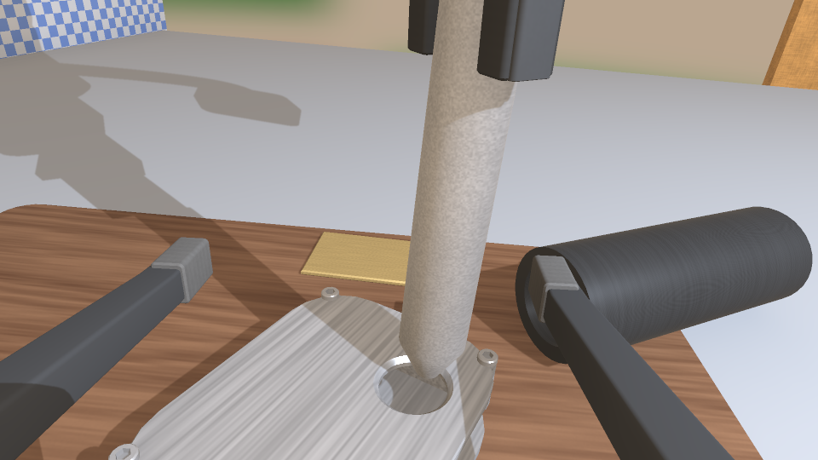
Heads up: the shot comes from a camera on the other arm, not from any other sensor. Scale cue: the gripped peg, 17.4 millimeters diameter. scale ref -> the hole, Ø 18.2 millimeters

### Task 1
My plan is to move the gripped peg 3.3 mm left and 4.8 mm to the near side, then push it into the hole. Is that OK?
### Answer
No. Swing the gripped peg's tail end 2° left, pivoting on its bottom. Then make that move, and push it straight in.
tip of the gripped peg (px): [427, 370]
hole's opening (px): [413, 382]
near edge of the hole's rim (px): [410, 410]
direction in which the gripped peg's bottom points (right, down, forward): [-0.10, 0.89, 0.45]
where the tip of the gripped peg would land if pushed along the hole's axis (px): [427, 371]
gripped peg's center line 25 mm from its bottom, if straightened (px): [435, 293]
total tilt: 3°
